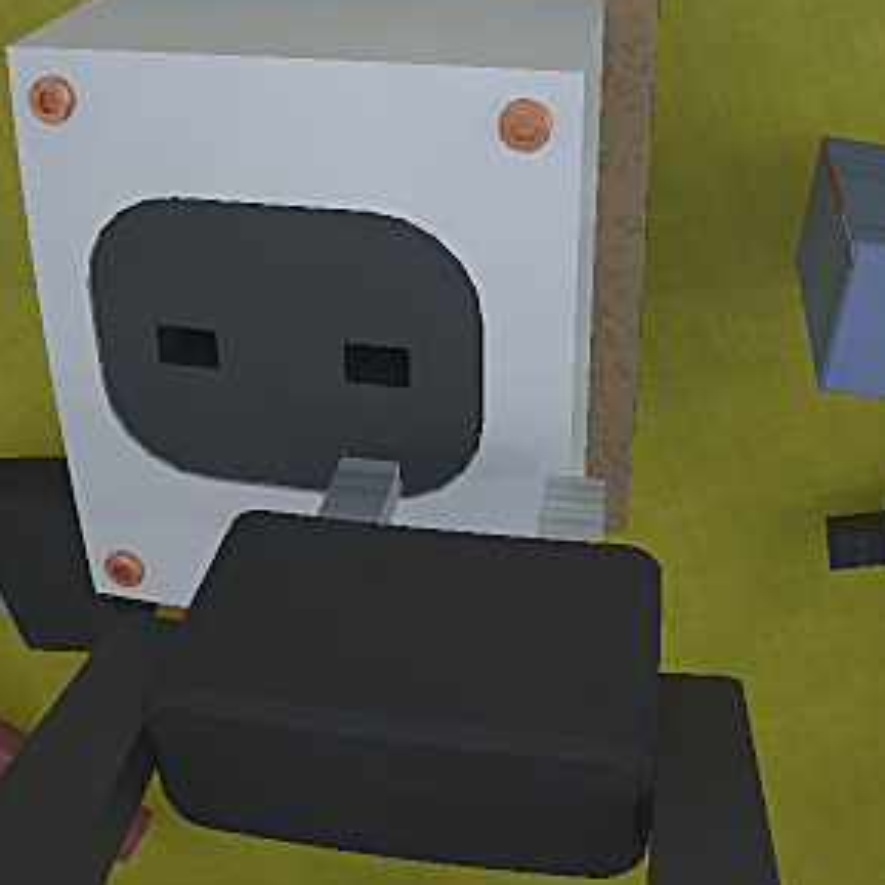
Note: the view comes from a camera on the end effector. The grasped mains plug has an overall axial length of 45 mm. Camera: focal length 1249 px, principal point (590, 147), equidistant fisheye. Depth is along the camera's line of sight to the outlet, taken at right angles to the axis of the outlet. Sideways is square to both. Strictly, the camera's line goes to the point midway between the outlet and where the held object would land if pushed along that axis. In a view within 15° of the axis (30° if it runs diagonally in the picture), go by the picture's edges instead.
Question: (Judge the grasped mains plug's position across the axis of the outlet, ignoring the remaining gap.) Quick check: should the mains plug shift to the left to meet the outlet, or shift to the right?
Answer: It should shift to the left.
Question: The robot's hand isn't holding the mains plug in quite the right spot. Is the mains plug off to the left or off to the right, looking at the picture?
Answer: It's off to the right.
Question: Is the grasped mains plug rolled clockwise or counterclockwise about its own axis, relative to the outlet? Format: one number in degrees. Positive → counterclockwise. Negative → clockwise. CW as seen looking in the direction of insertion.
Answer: 0
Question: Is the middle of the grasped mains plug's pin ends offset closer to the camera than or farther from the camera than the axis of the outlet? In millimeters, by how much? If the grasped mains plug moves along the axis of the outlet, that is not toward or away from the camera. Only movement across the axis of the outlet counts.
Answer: farther, 1.1 mm
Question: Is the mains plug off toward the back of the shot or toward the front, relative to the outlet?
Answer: Toward the back
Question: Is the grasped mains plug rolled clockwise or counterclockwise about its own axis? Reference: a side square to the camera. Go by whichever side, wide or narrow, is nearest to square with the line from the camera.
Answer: counterclockwise
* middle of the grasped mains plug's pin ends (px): (473, 481)
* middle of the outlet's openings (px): (280, 356)
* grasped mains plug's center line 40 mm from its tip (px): (401, 756)
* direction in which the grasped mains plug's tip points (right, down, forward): [0.07, -0.34, 0.94]
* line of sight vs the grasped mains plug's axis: 36°
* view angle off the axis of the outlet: 35°
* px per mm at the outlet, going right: 9.0
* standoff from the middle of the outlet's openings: 6.1 mm
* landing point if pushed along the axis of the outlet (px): (481, 450)
